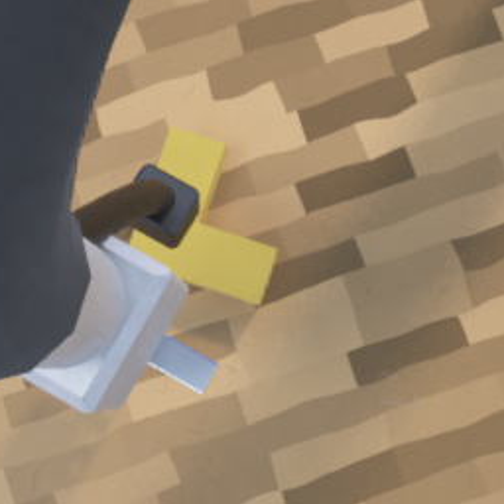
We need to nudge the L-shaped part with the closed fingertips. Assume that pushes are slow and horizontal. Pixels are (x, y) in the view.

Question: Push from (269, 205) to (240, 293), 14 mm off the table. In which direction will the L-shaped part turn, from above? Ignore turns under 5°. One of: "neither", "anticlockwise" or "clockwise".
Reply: clockwise
